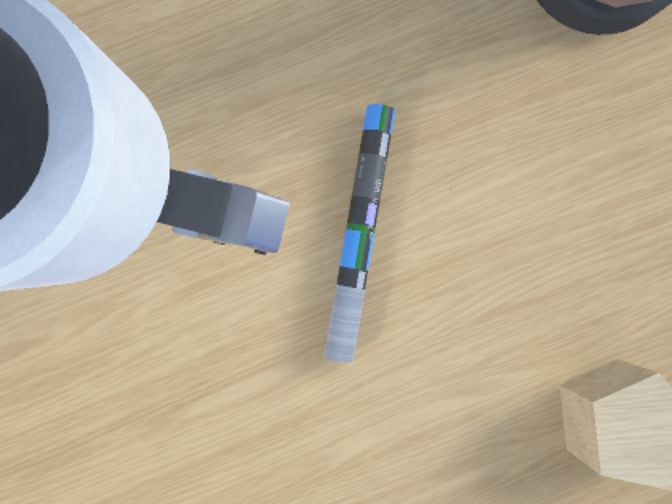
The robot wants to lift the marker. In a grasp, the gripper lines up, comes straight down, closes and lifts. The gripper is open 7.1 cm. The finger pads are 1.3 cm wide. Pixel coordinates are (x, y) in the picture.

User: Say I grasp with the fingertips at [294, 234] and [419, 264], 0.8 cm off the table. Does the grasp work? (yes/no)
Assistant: yes
